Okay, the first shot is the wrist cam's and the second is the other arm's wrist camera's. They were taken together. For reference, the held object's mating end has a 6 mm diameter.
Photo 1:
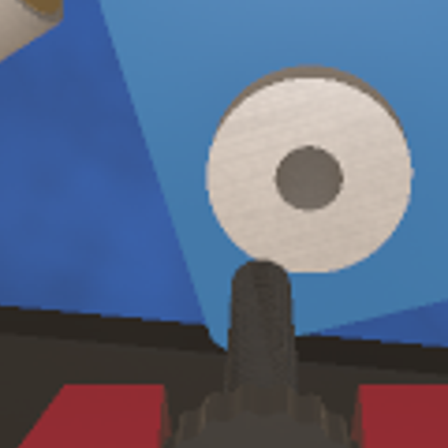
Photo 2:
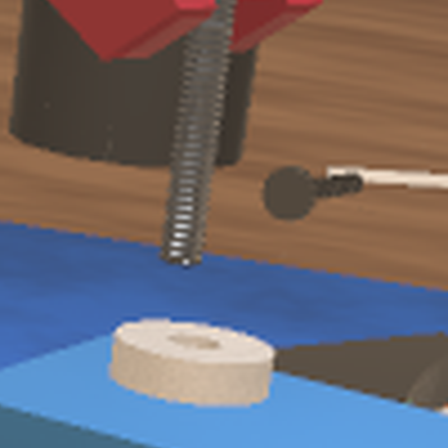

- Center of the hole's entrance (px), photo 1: (308, 178)
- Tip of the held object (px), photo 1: (261, 285)
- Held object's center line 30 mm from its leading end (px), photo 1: (261, 436)
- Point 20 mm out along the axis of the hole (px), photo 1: (307, 250)
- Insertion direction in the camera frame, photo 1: [0.04, -0.37, 0.93]
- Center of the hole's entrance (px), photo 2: (194, 341)
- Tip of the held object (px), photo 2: (180, 260)
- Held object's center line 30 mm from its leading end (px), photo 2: (210, 30)
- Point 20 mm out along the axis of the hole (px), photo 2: (218, 188)
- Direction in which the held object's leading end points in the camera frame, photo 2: [-0.09, 0.92, 0.37]
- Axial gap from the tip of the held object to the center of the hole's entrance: 8.5 mm
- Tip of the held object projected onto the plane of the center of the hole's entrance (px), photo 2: (170, 323)
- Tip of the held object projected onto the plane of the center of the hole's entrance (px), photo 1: (264, 254)

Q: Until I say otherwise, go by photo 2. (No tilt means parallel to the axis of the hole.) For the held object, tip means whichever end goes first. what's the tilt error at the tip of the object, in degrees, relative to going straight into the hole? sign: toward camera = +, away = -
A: -3°

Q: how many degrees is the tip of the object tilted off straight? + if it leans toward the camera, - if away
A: -3°

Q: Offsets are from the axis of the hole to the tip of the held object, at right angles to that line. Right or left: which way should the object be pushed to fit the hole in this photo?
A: It should be pushed to the right.

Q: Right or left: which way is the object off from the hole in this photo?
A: It's off to the left.

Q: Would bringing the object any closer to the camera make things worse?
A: No

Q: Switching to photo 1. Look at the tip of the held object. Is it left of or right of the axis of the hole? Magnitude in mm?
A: Left, 3.9 mm

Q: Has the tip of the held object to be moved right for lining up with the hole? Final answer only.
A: Yes
